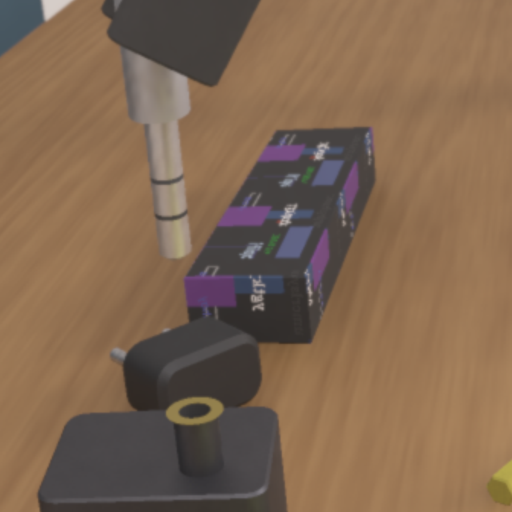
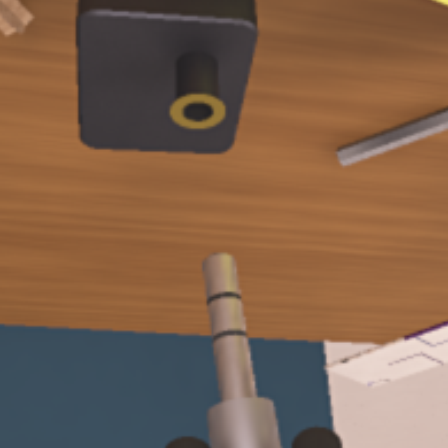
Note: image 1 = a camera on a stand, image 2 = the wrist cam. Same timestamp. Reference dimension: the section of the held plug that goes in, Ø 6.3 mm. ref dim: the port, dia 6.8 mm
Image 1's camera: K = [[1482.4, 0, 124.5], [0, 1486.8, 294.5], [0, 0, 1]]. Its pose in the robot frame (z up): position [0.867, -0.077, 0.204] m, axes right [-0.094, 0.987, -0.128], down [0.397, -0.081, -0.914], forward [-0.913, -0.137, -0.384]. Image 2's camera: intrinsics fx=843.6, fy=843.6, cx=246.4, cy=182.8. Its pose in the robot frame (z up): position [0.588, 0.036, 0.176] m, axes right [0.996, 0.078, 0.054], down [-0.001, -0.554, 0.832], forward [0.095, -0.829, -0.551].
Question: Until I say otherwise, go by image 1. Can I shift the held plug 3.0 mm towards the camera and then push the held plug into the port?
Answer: Not yet. That move goes the wrong way. Tilt the held plug's tail end 5.5° away from the camera, pivoting on its tip. Shift the held plug 3.0 mm away from the camera. Then push it straight in.
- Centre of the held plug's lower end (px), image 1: (175, 255)
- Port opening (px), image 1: (194, 410)
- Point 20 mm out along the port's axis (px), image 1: (183, 322)
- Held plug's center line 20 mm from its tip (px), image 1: (164, 161)
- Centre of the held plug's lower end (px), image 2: (217, 258)
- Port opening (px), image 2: (197, 111)
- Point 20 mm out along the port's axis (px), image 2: (200, 189)
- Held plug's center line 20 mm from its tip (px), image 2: (232, 355)
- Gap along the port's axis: 35.9 mm
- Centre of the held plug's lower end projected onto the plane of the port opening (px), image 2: (211, 110)
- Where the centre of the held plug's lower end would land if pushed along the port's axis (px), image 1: (195, 417)

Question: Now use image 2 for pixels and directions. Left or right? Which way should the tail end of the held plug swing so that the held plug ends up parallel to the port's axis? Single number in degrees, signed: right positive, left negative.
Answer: -5.4

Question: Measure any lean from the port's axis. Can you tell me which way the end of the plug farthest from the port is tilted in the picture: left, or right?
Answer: Right
